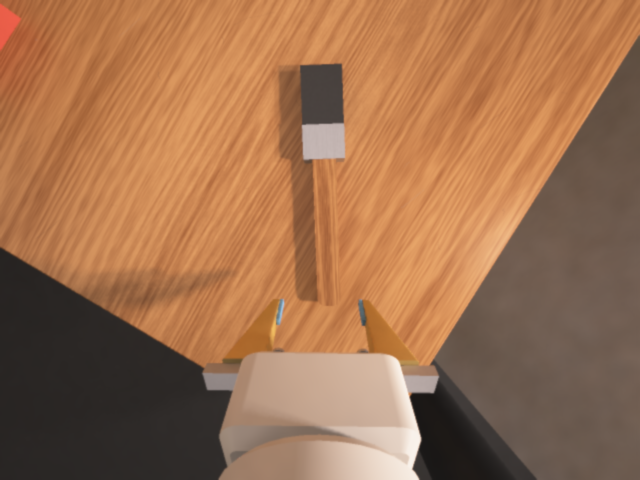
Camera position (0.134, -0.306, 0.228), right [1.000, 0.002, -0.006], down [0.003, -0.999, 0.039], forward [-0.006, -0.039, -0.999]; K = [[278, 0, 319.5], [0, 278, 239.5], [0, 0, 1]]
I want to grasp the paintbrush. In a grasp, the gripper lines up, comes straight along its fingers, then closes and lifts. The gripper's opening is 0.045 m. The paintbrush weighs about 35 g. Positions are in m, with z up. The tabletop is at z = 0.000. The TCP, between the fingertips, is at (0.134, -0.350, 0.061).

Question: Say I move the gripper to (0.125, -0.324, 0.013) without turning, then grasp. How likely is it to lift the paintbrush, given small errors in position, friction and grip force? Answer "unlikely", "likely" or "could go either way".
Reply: unlikely

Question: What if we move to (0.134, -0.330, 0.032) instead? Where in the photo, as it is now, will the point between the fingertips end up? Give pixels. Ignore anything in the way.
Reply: (321, 262)

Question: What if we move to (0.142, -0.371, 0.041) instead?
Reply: (332, 323)

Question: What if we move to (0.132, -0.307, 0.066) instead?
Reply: (318, 229)

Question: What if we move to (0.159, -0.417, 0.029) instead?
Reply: (355, 381)

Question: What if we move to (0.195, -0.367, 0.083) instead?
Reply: (437, 343)

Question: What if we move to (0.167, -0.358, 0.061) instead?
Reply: (376, 314)
